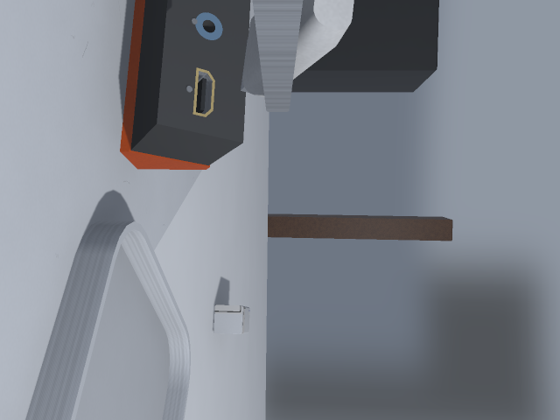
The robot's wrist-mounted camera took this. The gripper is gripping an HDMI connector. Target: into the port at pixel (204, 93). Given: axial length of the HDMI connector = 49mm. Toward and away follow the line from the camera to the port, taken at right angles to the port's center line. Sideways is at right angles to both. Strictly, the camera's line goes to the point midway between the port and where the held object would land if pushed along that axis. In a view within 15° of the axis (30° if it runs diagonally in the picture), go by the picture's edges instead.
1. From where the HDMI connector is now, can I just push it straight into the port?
Not yet. Swing the HDMI connector's back end 10.6° to the far side, pivoting on its tip. Twist it 2.0° counterclockwise, as seen from its back end. Move the HDMI connector 3.7 mm toward the top of the picture and 8.8 mm to the far side. Then slide it straight in.
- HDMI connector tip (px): (251, 67)
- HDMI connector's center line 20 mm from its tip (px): (279, 39)
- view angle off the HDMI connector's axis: 25.9°
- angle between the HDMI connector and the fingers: 25.5°
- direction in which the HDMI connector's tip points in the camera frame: [-0.35, 0.08, 0.93]
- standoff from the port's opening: 40.5 mm
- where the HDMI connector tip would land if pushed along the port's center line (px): (195, 117)
